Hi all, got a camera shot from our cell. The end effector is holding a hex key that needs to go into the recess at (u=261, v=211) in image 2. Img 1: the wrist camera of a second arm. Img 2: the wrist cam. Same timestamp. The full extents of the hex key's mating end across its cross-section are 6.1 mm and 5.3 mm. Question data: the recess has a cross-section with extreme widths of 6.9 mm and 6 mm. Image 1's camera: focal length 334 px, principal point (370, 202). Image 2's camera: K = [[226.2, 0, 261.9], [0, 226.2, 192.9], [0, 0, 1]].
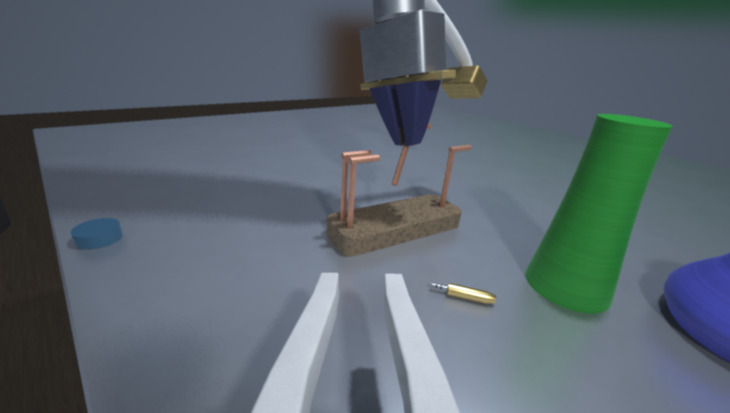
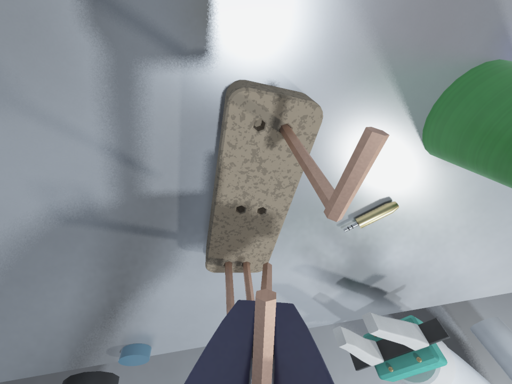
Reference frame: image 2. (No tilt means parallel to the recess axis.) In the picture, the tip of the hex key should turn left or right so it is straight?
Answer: left
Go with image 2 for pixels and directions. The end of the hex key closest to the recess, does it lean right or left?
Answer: It leans right.
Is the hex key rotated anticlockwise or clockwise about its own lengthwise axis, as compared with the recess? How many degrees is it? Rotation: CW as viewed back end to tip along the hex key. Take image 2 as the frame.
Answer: Hard to tell from this view: probably between 4° clockwise and 32° anticlockwise. I'd look again from closer, or from another side.
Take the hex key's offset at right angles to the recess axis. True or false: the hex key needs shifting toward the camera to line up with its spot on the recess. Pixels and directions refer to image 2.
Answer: True
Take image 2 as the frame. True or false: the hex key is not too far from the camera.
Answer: False
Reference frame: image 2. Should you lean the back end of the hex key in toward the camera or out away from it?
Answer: away
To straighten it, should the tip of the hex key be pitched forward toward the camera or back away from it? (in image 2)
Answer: The tip should be pitched forward toward the camera.
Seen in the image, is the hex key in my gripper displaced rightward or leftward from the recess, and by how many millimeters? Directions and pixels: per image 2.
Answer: Leftward, 4 mm
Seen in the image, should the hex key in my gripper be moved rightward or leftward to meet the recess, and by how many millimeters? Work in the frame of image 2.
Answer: Rightward, 4 mm
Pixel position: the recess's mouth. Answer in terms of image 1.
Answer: (399, 215)
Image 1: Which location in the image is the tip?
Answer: (394, 184)
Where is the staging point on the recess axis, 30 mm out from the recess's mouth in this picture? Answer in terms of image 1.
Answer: (403, 188)
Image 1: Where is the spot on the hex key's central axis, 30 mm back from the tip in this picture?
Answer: (403, 156)
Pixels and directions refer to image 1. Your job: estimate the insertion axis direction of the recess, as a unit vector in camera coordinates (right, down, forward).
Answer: [-0.07, 0.90, 0.42]
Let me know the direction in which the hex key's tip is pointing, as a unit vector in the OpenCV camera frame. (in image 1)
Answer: [-0.30, 0.95, -0.09]
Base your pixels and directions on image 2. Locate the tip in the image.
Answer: (267, 266)
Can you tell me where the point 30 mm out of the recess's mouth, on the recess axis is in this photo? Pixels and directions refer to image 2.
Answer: (269, 245)
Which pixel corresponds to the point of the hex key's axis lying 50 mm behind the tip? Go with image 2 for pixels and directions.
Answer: (264, 325)
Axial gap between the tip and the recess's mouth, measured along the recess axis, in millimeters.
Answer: 36 mm
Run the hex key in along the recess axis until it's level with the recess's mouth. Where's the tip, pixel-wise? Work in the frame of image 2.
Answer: (258, 223)
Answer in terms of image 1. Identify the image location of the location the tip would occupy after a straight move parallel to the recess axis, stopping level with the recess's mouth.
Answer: (390, 217)
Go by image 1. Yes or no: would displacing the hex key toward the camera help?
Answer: No
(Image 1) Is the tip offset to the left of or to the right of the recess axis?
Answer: left
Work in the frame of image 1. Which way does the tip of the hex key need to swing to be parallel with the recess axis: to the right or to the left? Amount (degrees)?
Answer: right, 10°
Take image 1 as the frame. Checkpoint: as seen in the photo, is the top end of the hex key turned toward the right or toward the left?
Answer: right
